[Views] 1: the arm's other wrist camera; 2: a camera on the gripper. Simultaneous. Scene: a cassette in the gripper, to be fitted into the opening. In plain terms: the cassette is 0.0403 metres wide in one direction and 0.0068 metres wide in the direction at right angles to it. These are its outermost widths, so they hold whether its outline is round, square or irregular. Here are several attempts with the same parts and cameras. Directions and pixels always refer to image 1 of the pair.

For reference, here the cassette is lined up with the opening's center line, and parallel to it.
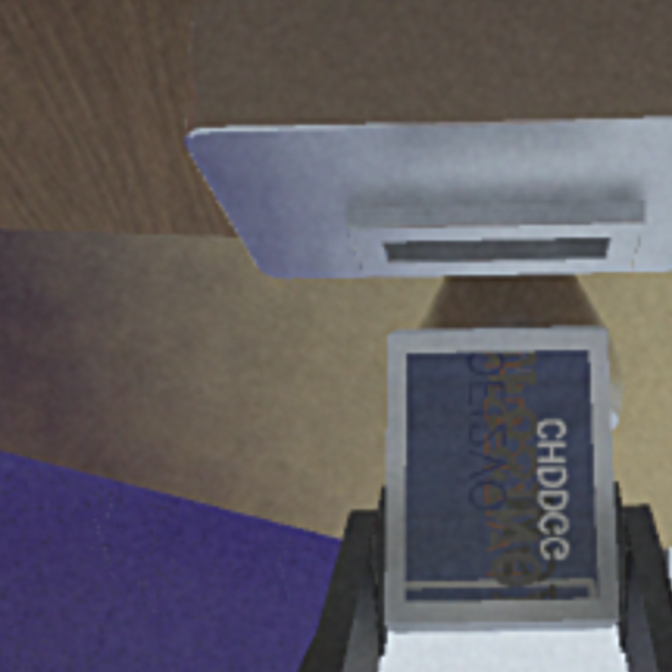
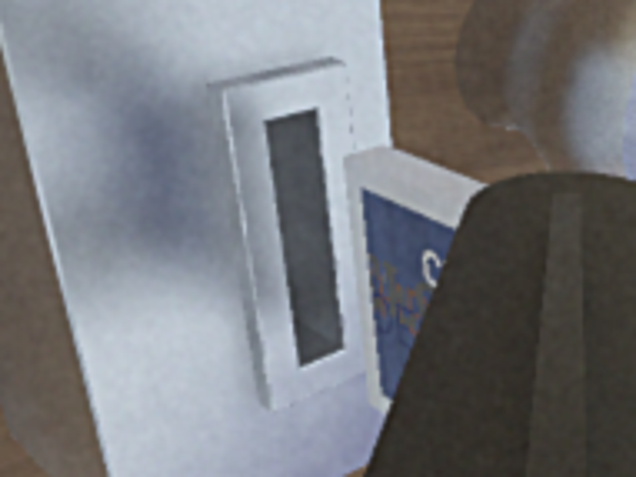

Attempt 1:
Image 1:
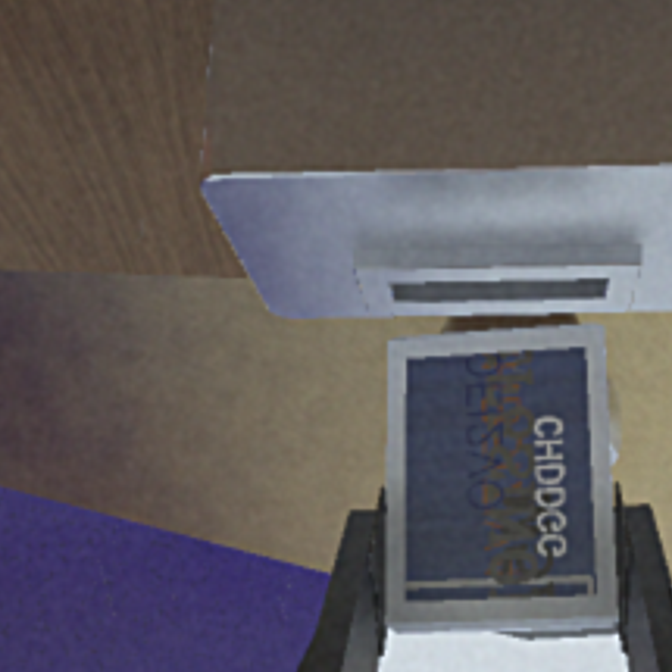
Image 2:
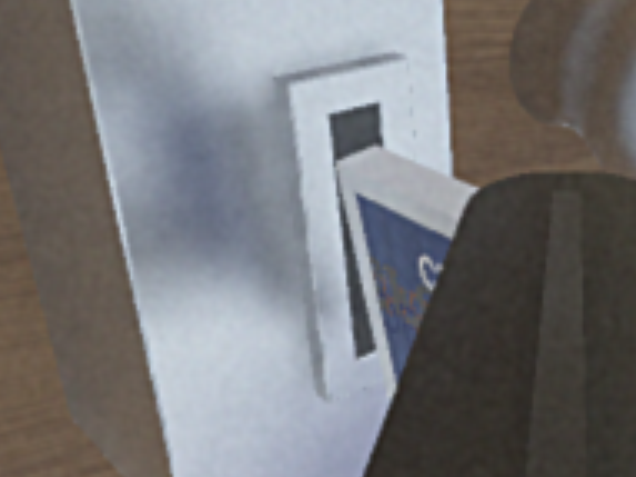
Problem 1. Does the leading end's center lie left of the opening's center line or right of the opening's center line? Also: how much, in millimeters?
0.5 mm left

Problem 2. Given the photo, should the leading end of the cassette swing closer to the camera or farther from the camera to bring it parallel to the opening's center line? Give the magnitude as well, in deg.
0°

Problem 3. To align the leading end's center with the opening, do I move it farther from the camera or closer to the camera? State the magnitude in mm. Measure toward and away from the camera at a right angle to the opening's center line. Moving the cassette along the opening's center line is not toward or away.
6.2 mm farther

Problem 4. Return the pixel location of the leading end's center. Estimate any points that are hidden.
(497, 334)

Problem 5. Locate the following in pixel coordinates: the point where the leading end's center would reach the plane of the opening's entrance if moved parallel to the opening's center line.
(496, 277)

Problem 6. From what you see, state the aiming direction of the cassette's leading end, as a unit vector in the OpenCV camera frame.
[-0.02, -0.96, 0.26]

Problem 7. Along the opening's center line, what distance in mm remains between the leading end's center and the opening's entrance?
11.9 mm

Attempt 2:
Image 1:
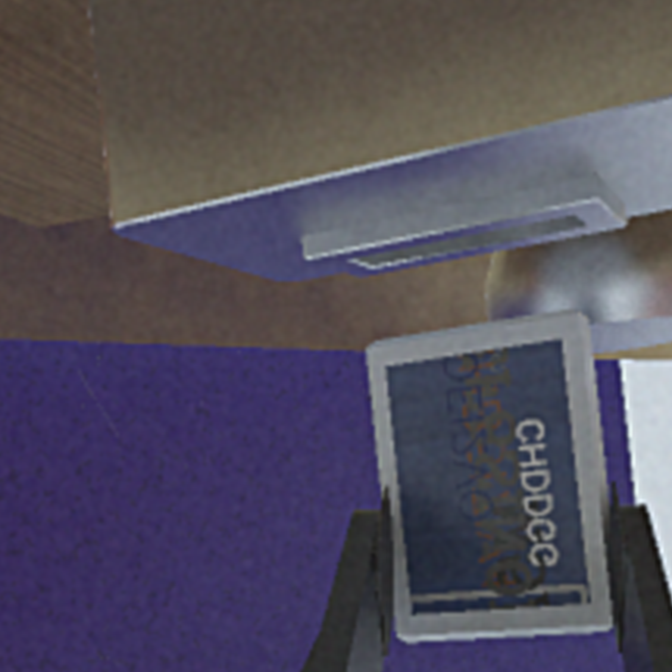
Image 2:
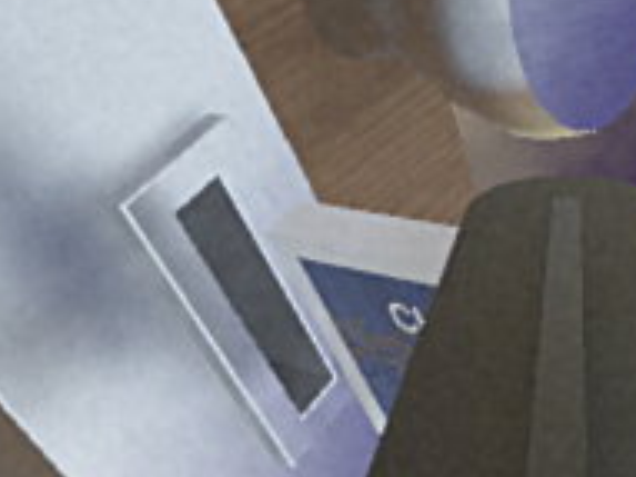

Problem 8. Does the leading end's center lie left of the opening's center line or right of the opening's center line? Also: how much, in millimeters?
0.1 mm left

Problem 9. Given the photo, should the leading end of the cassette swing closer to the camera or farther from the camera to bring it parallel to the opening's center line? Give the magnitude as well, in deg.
0°

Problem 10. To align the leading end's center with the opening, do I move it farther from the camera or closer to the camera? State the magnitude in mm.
0.3 mm farther

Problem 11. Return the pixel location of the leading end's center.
(474, 326)

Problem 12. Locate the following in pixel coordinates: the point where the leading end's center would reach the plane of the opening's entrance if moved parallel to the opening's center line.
(465, 243)

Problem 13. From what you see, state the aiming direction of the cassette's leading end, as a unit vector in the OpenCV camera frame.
[-0.11, -0.99, 0.02]

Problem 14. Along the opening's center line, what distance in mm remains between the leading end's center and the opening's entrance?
15.1 mm

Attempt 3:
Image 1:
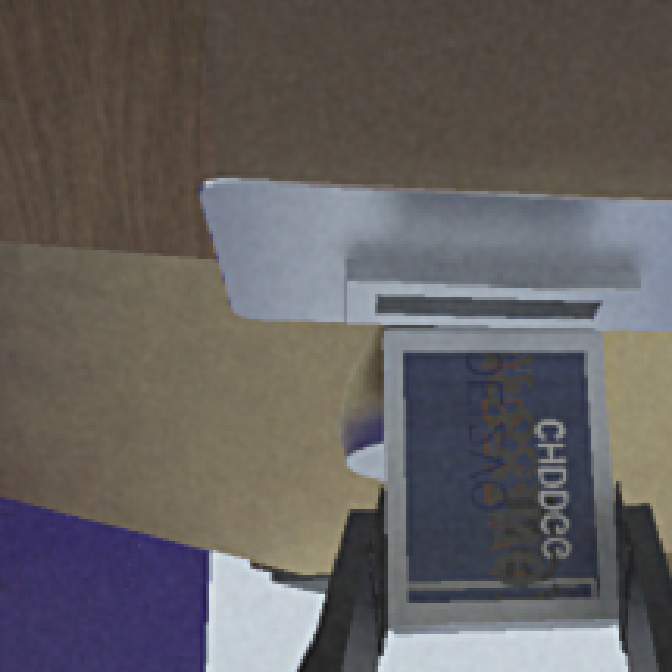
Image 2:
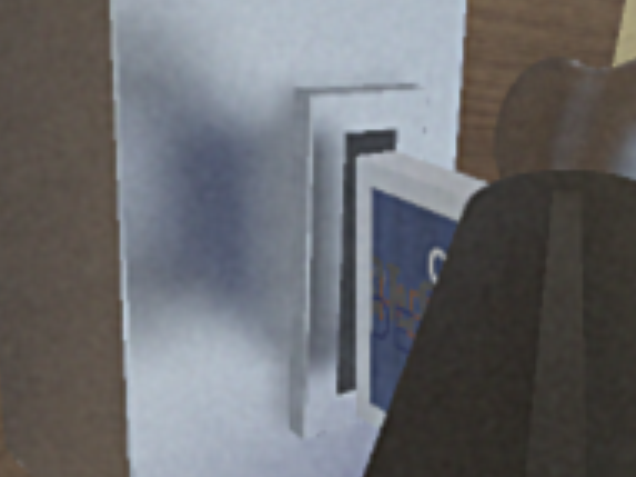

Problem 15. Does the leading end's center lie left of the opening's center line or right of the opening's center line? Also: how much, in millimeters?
0.6 mm right

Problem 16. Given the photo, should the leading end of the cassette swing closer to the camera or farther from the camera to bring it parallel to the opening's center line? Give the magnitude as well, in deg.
0°

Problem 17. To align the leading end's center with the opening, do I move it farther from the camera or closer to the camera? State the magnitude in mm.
3.9 mm farther

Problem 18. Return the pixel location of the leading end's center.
(492, 332)

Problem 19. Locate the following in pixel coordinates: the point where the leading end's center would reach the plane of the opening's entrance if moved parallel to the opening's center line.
(491, 300)

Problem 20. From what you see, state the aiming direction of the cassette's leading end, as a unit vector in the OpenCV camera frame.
[-0.04, -0.97, 0.22]

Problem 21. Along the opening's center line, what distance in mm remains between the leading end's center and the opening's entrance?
6.5 mm

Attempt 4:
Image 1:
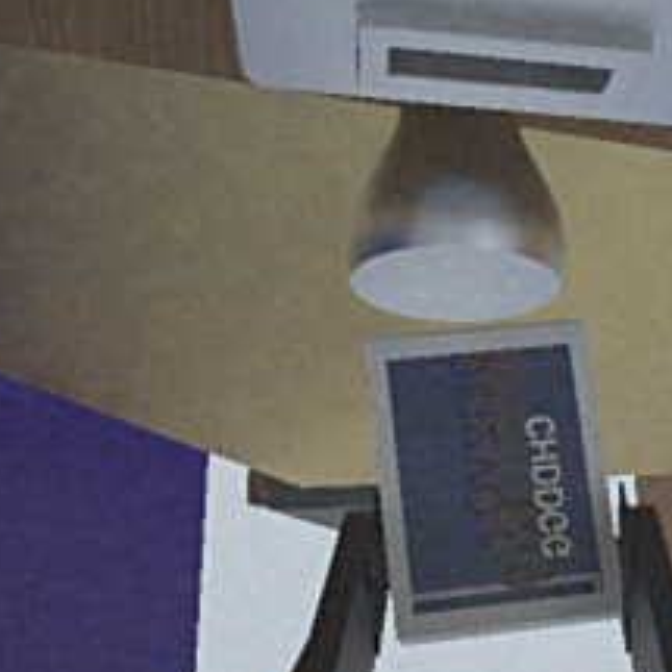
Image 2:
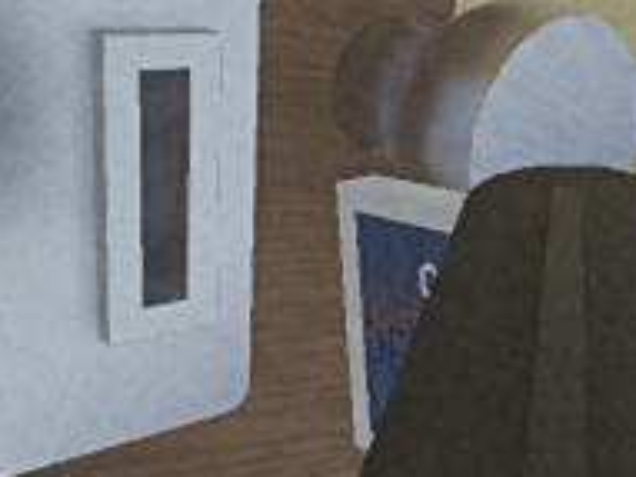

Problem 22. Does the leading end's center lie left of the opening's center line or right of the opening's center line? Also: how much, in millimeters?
4.5 mm left

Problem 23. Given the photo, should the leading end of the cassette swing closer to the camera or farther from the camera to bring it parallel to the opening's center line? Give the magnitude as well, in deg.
2° farther

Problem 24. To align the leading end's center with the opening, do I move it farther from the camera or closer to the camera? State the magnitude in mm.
1.6 mm closer

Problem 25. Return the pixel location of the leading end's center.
(473, 330)

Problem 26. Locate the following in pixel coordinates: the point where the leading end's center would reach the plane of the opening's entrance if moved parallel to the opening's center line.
(476, 76)

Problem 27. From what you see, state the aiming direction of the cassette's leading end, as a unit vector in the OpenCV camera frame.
[-0.12, -0.98, 0.15]

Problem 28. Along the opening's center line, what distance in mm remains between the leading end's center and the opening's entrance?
51.4 mm

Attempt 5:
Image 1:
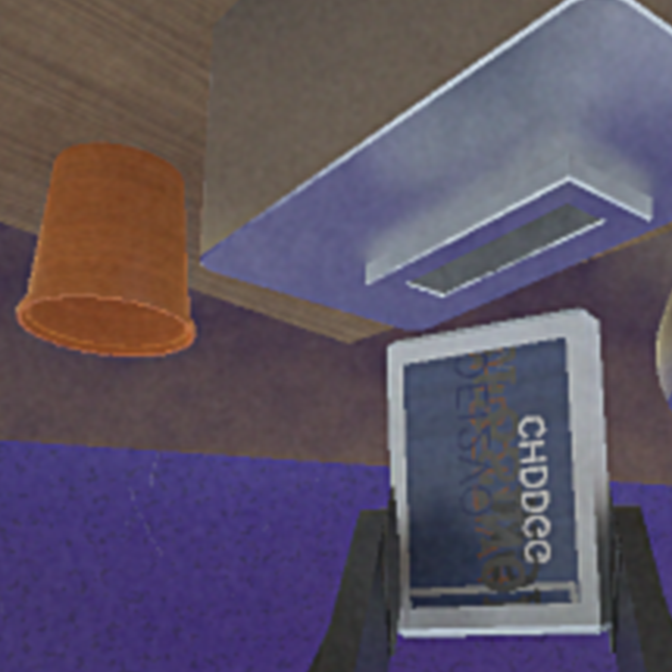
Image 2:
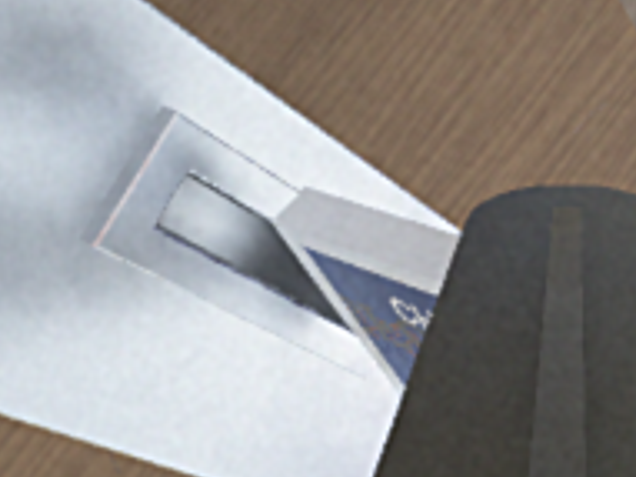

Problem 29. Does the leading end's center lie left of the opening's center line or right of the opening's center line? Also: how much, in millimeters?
2.1 mm left

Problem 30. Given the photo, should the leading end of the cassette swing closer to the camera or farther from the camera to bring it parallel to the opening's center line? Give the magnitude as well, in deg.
6° farther

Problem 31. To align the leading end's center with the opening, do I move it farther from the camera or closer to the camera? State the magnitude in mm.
2.8 mm closer

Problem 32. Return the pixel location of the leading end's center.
(488, 328)

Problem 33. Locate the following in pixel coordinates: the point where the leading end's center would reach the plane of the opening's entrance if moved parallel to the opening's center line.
(487, 261)

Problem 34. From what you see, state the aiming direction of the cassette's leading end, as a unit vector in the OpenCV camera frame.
[-0.04, -0.99, 0.12]

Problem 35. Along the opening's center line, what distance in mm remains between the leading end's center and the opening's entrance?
13.1 mm
